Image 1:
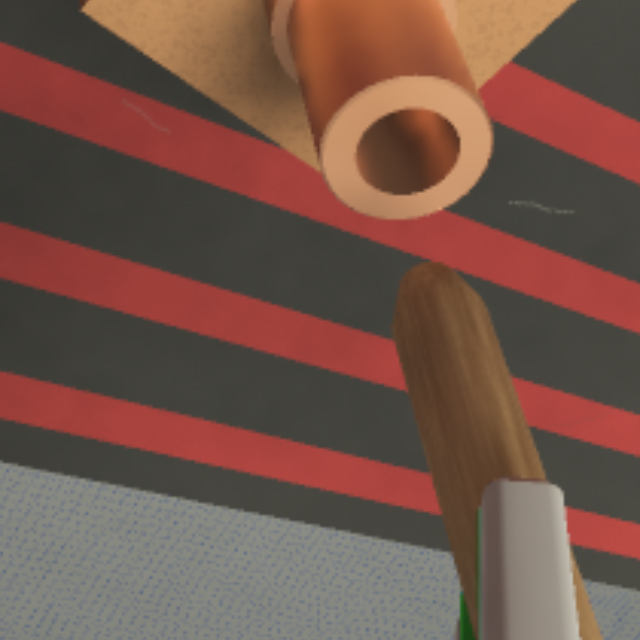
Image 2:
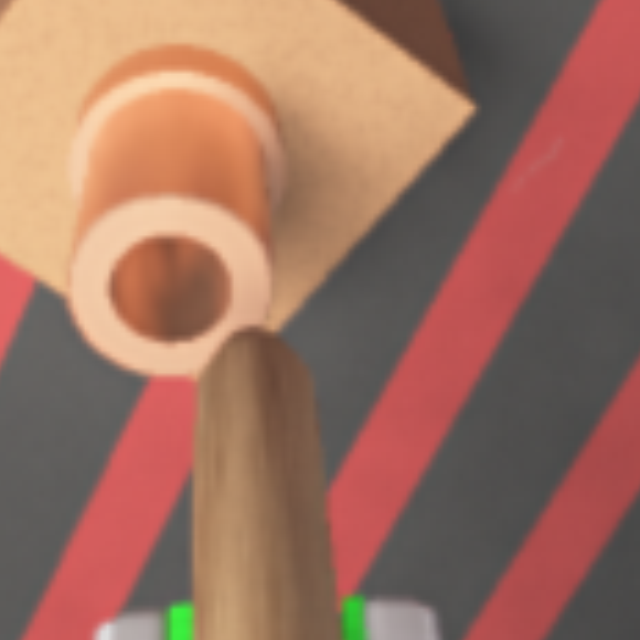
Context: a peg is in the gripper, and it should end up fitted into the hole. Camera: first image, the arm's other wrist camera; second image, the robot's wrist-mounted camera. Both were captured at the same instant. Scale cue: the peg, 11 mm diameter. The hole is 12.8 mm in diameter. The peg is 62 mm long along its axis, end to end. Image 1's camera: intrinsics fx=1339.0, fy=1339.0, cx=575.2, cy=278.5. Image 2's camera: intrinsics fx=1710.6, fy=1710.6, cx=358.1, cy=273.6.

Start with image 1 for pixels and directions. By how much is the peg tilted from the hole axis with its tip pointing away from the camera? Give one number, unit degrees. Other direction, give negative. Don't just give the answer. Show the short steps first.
Tip at (427, 283)
20 mm back along its center line: (467, 409)
If it were straight, that would be at (467, 407)
The difference has a component of 1.5 px away from the camera
At about 6.27 px/mm, that's 1.5 / 6.27 = 0.2 mm
Its back end leans asin(0.2 / 20) = 1° that way, so its tip points toward the camera
Final answer: -1
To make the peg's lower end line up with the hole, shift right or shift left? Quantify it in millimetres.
2.6 mm right
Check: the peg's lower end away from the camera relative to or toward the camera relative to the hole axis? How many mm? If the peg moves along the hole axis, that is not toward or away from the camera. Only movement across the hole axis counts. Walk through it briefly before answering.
Image 1: tip at (427, 283), hole at (408, 152)
Image 2: tip at (252, 357), hole at (170, 289)
Let g be the gap along the axis, d the offset away from image 1's camera, and s the offset to the right in image 1
s ≈ -2.6 mm
In image 1 it looks 15.1 mm out along the axis: 0.61 g + 0.79 d + 0.01 s = 15.1
In image 2 it looks 5.9 mm out along the axis: 0.47 g - 0.39 d - 0.79 s = 5.9
Solving: g = 14.7 mm, d = 7.8 mm
Final answer: 7.8 mm away
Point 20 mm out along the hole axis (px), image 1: (444, 259)
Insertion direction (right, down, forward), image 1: [-0.28, -0.65, 0.70]
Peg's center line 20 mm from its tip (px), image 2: (259, 476)
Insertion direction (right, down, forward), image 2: [-0.07, -0.46, 0.88]
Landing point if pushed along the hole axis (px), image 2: (250, 284)
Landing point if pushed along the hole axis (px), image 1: (403, 206)
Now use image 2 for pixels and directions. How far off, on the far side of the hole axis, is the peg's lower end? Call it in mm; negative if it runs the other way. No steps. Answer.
-0.7
